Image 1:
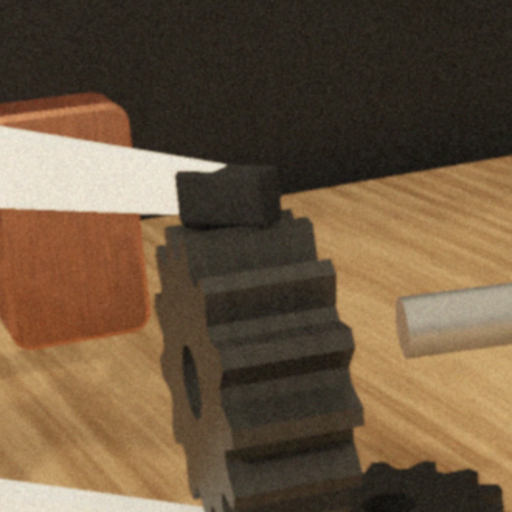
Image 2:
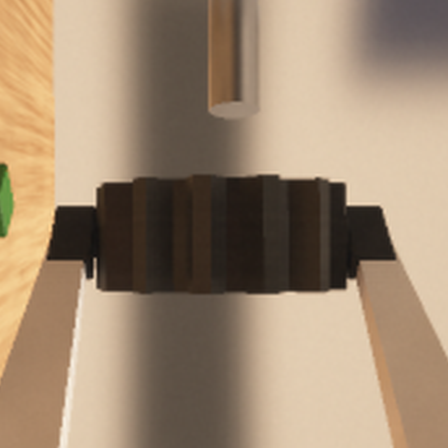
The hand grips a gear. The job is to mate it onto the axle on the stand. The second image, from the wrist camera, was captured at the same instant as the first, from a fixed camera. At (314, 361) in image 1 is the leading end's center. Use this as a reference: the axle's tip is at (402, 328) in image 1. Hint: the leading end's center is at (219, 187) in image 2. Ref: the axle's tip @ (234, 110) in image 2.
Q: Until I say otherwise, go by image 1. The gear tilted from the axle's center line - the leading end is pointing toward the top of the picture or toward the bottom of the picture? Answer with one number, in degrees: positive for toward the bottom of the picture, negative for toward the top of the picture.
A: -2
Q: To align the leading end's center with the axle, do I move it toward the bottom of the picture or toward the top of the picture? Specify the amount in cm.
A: Up, 0.38 cm
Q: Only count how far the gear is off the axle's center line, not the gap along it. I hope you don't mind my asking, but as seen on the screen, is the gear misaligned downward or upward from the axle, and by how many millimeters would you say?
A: Downward, 3.8 mm
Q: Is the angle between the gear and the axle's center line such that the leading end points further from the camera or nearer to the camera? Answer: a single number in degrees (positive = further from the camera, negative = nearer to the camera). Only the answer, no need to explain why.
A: 7
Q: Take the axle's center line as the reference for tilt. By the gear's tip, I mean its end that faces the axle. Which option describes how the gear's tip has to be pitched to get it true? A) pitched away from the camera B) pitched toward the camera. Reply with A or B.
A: B
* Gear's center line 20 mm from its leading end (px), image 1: (205, 380)
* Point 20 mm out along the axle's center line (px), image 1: (293, 342)
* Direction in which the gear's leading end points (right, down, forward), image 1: [0.94, -0.16, 0.31]
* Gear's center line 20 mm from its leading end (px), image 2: (220, 277)
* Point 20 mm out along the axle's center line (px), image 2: (235, 198)
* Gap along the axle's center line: 1.70 cm
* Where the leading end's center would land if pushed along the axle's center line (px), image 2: (219, 113)
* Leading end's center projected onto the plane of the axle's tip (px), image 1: (406, 348)
